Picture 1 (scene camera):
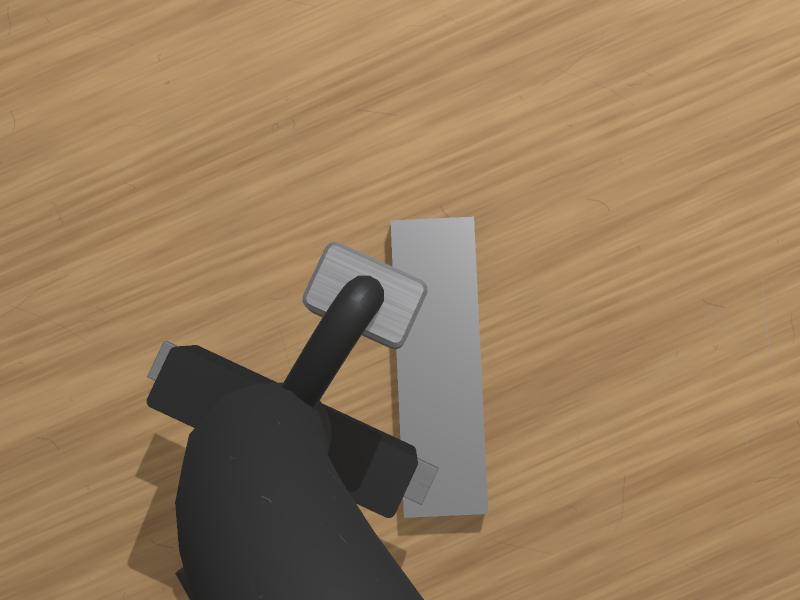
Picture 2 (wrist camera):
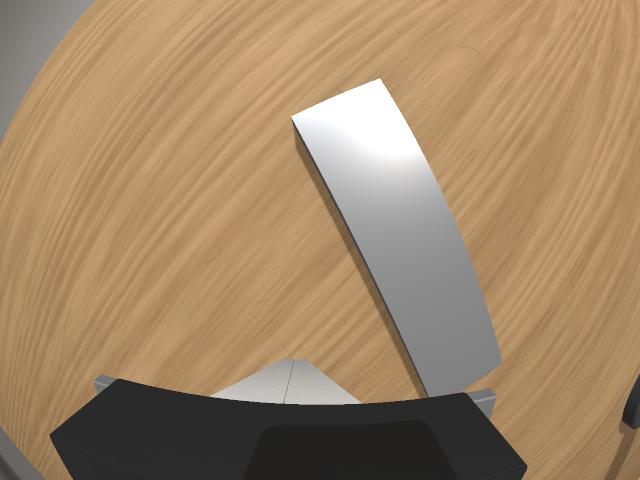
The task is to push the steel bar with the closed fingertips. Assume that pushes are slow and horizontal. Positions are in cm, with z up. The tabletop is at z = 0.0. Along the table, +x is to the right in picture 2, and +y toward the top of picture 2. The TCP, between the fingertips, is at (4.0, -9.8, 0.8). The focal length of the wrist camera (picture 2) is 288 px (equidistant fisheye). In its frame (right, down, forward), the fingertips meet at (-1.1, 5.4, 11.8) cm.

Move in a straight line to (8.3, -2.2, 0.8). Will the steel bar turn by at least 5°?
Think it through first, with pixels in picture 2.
The push goes from (294, 363) to (399, 186).
In picture 2, it goes mostly up.
The center of mass is at (414, 253).
The push's line passes left of the center of mass.
Pushing up, left of the center of mass, turns it clockwise.
Answer: Yes.
